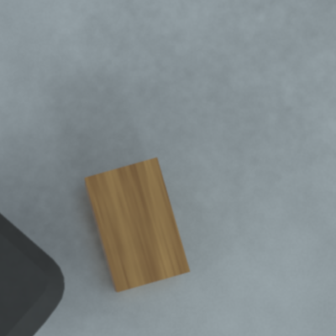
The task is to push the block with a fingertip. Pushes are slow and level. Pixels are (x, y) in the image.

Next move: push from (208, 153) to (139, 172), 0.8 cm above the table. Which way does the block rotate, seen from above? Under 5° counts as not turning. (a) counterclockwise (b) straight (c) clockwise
a
